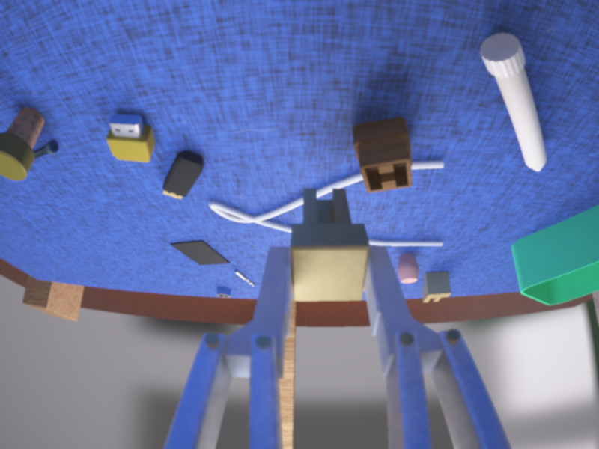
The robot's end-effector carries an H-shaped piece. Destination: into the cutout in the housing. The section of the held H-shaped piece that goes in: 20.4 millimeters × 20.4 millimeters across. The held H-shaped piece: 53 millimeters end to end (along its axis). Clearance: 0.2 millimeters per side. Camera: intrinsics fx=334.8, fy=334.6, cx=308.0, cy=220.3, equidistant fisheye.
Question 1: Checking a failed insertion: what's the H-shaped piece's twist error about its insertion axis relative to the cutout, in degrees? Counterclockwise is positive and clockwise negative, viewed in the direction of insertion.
-17°

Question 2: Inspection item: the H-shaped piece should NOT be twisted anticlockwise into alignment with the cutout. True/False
False

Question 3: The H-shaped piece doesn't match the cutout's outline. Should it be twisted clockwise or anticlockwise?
anticlockwise

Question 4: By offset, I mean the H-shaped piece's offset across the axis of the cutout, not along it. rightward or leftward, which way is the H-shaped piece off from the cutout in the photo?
leftward

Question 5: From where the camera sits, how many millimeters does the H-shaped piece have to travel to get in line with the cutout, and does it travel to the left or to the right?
33.5 mm, to the right

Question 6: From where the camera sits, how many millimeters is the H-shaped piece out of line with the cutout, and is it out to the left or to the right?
33.5 mm, to the left

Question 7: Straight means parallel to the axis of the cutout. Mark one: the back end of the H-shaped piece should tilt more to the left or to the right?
left

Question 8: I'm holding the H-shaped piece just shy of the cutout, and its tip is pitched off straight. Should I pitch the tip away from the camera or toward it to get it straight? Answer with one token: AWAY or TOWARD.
TOWARD

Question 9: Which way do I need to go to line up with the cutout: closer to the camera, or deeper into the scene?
Closer to the camera.

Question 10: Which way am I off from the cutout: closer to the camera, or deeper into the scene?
Deeper into the scene.
